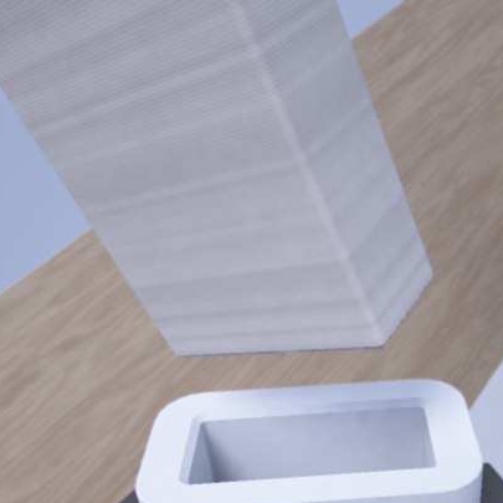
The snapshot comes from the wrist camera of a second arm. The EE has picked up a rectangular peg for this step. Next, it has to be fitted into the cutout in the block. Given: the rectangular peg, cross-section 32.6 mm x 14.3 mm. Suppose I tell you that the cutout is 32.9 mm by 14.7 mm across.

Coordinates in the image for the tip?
(300, 324)
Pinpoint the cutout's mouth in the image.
(312, 437)
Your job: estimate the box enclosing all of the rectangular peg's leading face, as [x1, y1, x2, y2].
[186, 286, 428, 358]
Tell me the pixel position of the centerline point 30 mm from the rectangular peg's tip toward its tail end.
(172, 70)
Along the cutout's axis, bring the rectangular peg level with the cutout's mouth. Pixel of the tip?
(313, 437)
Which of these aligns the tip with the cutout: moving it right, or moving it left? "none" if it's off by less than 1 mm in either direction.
none
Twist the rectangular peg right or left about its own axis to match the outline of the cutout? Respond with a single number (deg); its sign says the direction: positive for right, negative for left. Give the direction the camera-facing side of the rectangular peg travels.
32
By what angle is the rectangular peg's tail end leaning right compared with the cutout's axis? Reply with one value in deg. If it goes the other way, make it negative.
-19
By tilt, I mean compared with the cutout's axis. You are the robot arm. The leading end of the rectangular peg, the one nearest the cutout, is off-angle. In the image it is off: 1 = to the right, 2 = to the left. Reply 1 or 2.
1
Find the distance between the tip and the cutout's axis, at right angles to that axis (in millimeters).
0 mm
